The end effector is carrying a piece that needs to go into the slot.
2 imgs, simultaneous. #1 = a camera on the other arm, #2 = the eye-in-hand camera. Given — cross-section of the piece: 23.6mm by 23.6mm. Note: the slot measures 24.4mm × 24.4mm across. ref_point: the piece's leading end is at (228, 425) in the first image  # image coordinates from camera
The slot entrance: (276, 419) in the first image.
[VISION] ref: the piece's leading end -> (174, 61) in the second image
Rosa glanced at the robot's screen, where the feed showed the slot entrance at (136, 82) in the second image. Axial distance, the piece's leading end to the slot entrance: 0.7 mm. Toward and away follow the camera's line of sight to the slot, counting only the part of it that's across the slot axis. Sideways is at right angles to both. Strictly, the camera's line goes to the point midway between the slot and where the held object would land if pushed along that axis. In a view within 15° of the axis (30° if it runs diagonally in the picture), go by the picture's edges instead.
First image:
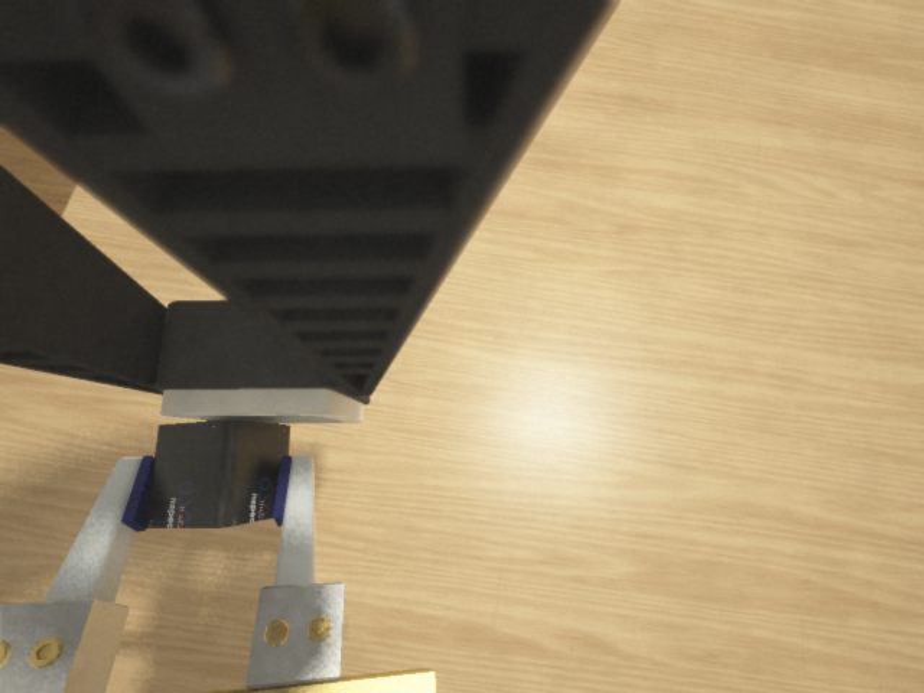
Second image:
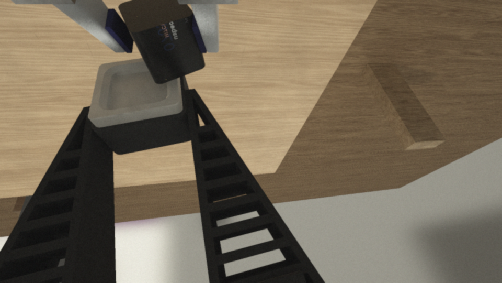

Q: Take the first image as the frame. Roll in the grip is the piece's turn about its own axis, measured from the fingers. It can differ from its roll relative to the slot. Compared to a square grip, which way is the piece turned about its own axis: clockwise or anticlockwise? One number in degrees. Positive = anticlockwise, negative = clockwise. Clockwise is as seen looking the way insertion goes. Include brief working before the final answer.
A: Across its leading end, its midline runs from (192, 427) to (266, 422)
Square in the fingers, that would run from (178, 426) to (276, 424)
So it's rolled about 29° anticlockwise
=> 29
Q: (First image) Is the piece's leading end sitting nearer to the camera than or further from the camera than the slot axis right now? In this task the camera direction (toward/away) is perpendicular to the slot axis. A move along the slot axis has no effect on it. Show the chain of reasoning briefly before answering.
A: The first image: leading end at (228, 425), slot at (276, 419)
The second image: leading end at (174, 61), slot at (136, 82)
Let g be the gap along the axis, d the offset away from the first image's camera, and s the offset to the right in the first image
s ≈ -10.7 mm
In the first image it looks 1.6 mm out along the axis: 1.0 g + 0.06 d = 1.6
In the second image it looks 18.9 mm across the axis (right is positive): 0.71 d - 0.7 s = 18.9
Solving: g = 0.6 mm, d = 16.1 mm
=> further
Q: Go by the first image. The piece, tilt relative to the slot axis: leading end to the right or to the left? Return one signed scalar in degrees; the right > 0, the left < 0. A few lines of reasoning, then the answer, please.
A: Leading end at (228, 425)
20 mm back along its center line: (221, 506)
If it were straight, that would be at (219, 506)
The difference has a component of 1.4 px to the right
At about 4.5 px/mm, that's 1.4 / 4.5 = 0.3 mm
Its back end leans asin(0.3 / 20) = 1° that way, so its leading end points to the left
=> -1
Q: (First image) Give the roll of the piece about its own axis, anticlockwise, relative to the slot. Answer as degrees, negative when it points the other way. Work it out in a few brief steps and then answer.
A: Across its leading end, its midline runs from (192, 427) to (266, 422)
Matched to the slot, that would run from (184, 427) to (273, 423)
So it's rolled about 15° anticlockwise
=> 15
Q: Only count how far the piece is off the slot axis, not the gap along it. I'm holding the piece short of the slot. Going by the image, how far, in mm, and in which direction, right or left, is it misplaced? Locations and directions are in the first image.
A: 10.7 mm, left
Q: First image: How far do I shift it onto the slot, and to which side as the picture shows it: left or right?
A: 10.7 mm to the right
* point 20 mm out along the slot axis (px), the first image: (268, 507)
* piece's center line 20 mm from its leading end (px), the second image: (158, 18)
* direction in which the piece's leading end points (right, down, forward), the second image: [0.03, 0.55, 0.84]
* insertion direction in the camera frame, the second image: [0.01, 0.57, 0.82]
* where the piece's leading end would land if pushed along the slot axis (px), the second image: (174, 62)
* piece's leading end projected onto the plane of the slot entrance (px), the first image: (229, 422)
